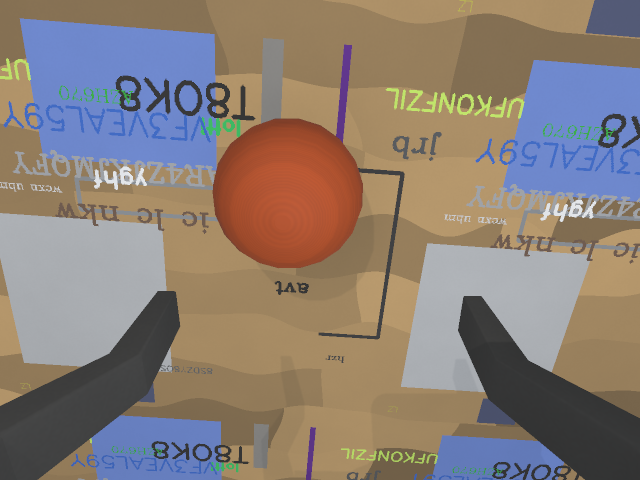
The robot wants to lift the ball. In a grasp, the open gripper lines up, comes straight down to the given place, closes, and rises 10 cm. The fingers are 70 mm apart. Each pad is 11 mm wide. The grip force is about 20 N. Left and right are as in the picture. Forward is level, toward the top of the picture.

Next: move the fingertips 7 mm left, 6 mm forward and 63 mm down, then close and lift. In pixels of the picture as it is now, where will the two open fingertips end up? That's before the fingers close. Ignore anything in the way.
[205, 201] and [397, 204]

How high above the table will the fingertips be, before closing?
34 mm

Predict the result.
It's held firmly, and lifts cleanly.
